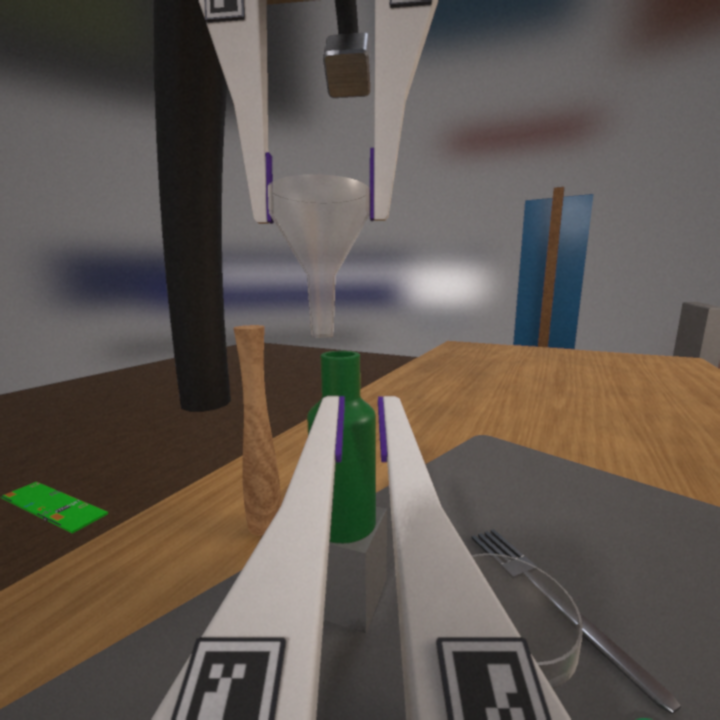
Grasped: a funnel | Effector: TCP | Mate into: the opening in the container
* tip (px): (322, 336)
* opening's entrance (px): (340, 354)
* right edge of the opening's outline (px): (355, 353)
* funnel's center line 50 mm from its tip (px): (320, 225)
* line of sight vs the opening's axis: 78 deg
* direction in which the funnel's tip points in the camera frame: [0.00, 0.98, 0.17]
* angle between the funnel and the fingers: 4 deg
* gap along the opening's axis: 0.85 cm
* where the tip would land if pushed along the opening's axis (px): (323, 354)

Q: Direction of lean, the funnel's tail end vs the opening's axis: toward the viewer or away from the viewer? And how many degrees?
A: away, 3 deg

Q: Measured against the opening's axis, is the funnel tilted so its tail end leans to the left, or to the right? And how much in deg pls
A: right, 1 deg
